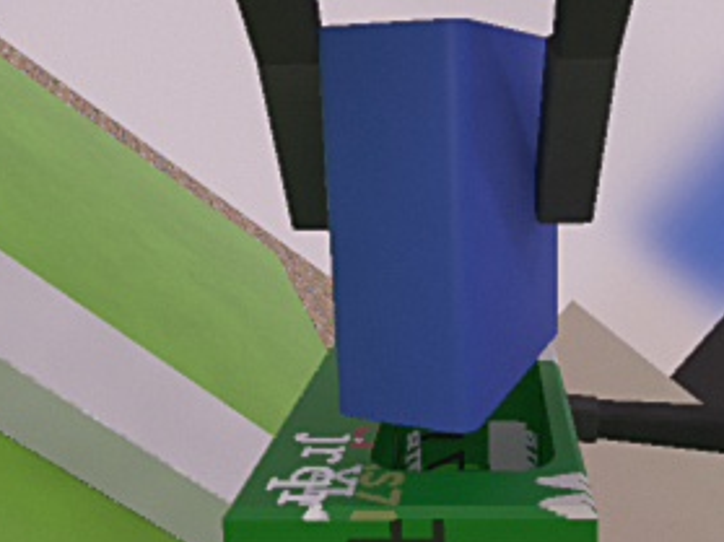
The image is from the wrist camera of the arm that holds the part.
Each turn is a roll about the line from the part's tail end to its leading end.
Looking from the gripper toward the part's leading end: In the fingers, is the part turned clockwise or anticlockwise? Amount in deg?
Clockwise, 23°
